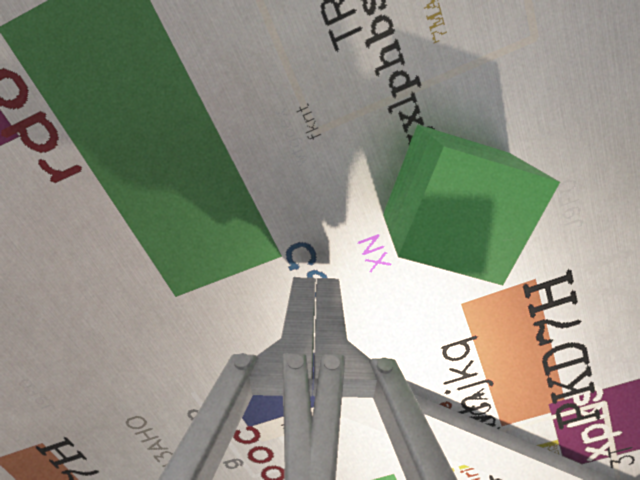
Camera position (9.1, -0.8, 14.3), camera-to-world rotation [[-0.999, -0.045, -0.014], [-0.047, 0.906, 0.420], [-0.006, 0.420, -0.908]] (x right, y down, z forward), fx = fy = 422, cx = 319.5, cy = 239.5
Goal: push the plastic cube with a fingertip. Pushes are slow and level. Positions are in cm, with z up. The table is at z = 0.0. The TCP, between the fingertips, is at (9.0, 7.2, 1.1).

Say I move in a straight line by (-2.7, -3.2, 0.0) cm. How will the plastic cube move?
It slides, and turns clockwise by about 20° (seen from above).
